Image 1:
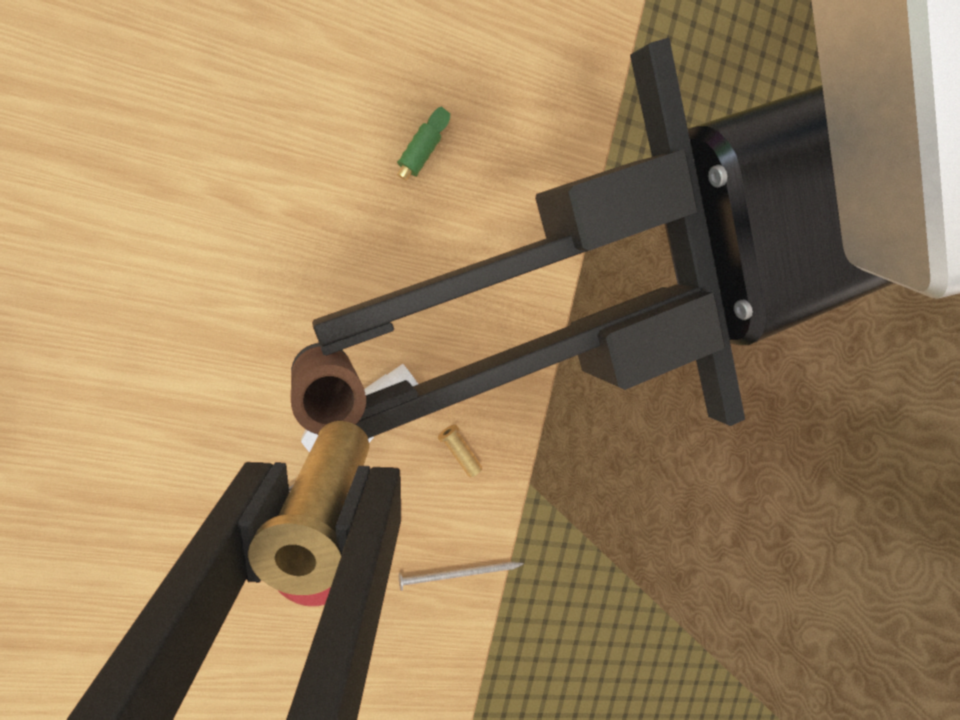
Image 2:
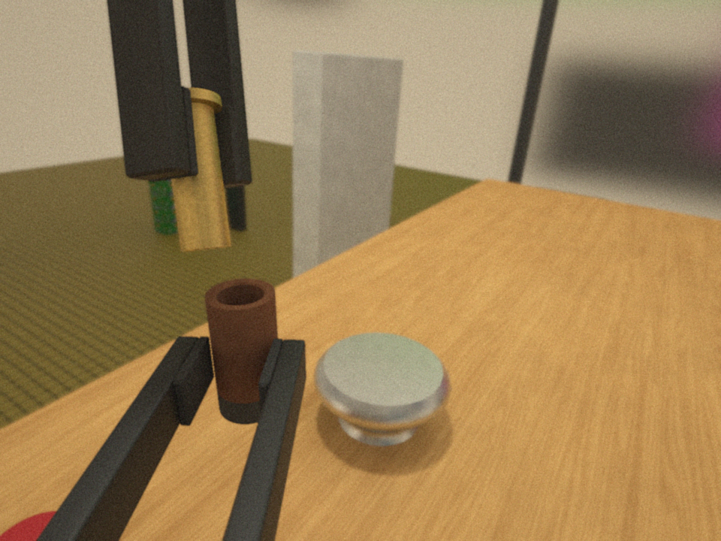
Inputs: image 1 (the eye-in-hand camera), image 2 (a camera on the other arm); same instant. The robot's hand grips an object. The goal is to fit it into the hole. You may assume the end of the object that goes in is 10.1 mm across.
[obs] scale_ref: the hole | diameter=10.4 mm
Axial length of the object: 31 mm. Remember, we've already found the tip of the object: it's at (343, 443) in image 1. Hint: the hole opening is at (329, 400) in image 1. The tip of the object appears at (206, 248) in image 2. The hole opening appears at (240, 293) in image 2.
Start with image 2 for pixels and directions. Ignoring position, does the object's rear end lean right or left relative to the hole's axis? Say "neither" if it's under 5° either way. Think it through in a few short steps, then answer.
Leading end at (206, 248)
10 mm back along its center line: (200, 201)
If it were straight, that would be at (200, 202)
The difference has a component of 1.1 px left
At about 5.11 px/mm, that's 1.1 / 5.11 = 0.2 mm
Its rear end leans asin(0.2 / 10) = 1° that way, so its leading end points right
Final answer: neither
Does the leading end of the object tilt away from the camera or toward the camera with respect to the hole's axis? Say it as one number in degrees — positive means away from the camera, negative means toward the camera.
-23
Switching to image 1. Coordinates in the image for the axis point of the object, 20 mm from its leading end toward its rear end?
(315, 510)
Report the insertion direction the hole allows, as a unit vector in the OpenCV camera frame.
[-0.29, -0.18, 0.94]
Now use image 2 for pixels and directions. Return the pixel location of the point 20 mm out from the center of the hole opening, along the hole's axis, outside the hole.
(232, 205)
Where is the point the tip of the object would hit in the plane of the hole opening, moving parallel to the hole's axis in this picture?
(211, 292)
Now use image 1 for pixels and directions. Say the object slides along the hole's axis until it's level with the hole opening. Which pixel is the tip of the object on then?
(339, 428)
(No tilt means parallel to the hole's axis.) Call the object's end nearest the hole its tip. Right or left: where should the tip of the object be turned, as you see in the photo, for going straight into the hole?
left
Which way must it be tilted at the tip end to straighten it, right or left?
left
